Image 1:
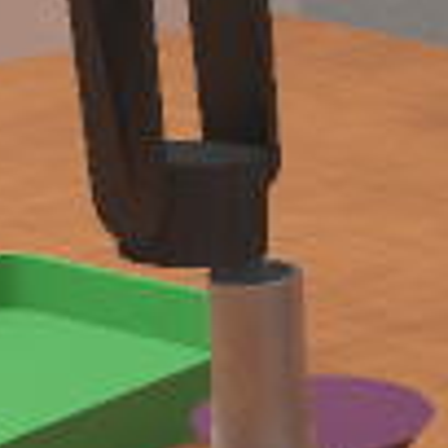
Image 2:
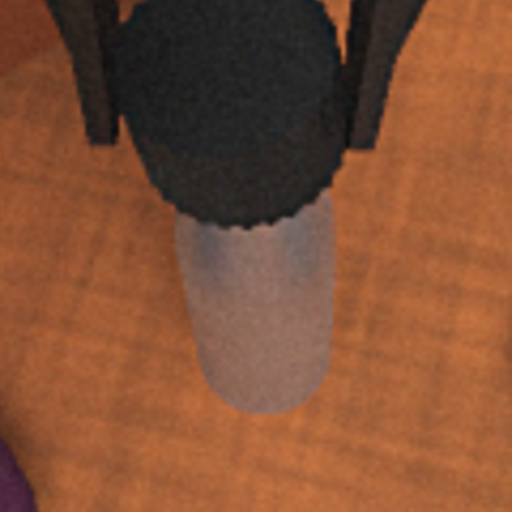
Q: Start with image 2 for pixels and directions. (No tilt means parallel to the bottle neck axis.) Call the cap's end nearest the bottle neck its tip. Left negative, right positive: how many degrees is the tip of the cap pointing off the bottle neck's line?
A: 6°

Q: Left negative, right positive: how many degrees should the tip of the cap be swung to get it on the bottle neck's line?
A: -6°

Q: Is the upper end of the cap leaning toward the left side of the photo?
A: Yes

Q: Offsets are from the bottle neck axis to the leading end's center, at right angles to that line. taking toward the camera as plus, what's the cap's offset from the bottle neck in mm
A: +10 mm

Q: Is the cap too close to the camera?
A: Yes.

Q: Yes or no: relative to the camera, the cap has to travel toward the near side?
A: No
